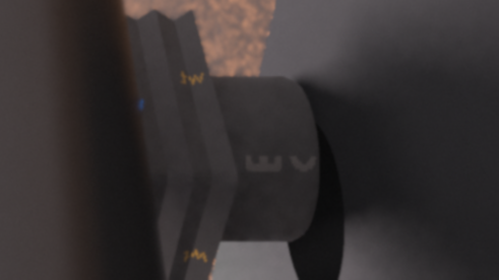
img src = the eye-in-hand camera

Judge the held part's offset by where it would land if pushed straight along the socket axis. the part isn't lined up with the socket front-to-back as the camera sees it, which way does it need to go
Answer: forward, toward the camera
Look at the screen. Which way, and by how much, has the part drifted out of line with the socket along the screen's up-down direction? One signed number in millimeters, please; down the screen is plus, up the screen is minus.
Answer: -3.7 mm
